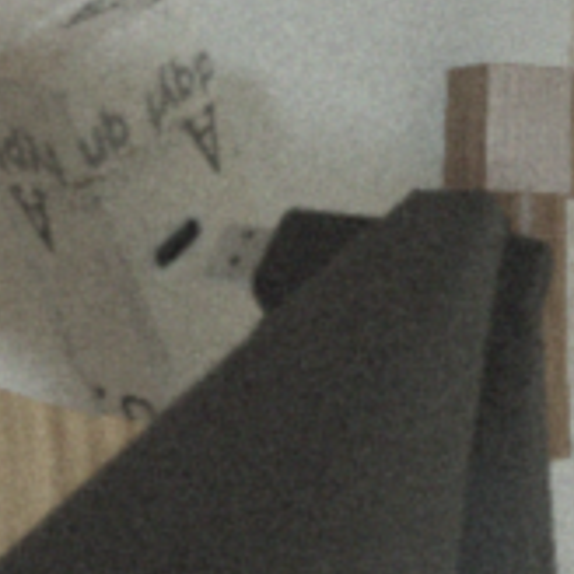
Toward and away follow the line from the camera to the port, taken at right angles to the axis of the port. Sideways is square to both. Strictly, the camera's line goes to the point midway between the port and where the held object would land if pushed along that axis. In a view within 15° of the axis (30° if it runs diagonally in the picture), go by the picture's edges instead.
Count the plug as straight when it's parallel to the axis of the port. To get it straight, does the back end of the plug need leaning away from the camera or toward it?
Toward the camera
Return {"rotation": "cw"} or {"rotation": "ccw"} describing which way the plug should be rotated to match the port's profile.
{"rotation": "cw"}
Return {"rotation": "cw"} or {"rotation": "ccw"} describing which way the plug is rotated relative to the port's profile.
{"rotation": "ccw"}
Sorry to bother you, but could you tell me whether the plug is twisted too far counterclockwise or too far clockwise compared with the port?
Counterclockwise
